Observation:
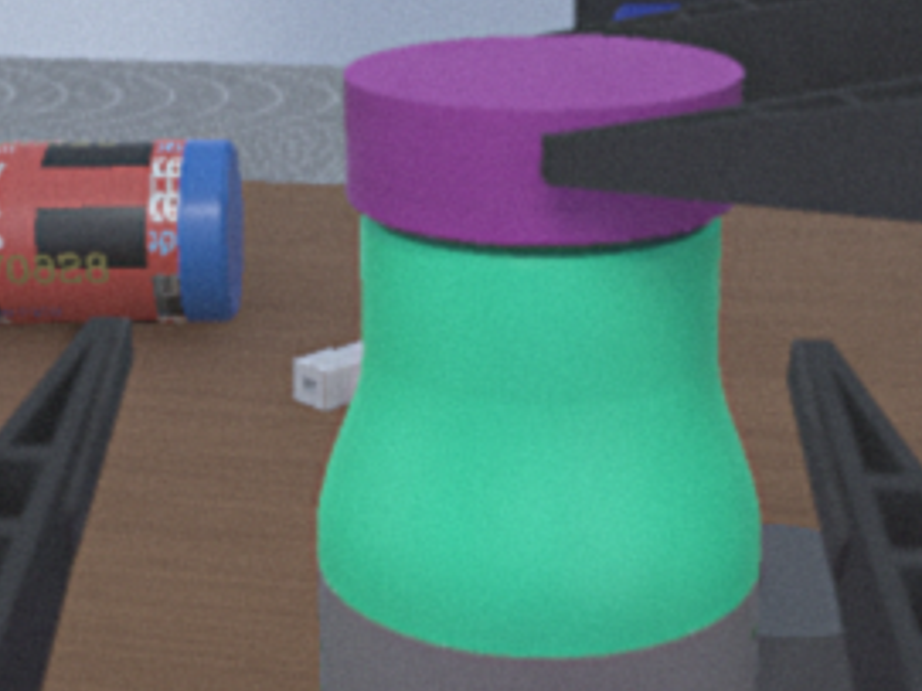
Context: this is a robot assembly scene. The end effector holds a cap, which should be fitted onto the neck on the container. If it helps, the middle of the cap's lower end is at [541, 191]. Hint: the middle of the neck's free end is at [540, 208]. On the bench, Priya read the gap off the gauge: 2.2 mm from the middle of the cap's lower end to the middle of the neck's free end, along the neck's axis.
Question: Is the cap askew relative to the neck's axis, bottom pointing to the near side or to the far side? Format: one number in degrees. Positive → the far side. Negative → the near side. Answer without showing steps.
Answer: 0
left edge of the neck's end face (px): [368, 207]
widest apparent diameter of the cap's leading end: 391 px
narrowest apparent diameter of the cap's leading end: 100 px
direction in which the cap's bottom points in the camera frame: [0.01, 0.97, 0.24]
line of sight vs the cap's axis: 75 deg
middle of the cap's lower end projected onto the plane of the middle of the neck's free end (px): [541, 208]
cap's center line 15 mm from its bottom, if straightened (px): [542, 71]
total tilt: 0 deg
